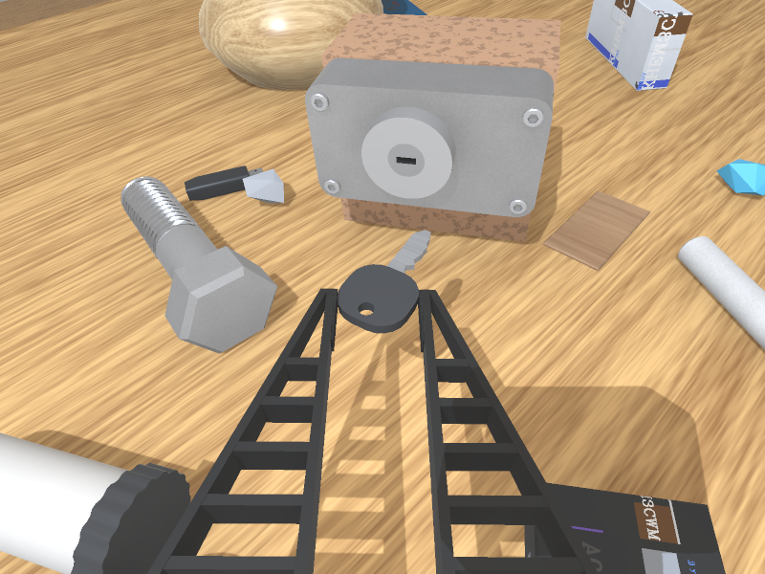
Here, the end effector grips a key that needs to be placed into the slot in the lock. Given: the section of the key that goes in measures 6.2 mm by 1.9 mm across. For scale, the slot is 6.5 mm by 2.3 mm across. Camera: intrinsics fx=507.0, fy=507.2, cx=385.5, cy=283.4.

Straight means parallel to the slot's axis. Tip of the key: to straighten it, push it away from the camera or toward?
Away
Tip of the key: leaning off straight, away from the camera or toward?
Toward
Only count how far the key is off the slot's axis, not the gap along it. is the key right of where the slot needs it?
yes
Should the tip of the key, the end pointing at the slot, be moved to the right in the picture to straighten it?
No
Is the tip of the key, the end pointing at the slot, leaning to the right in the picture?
Yes
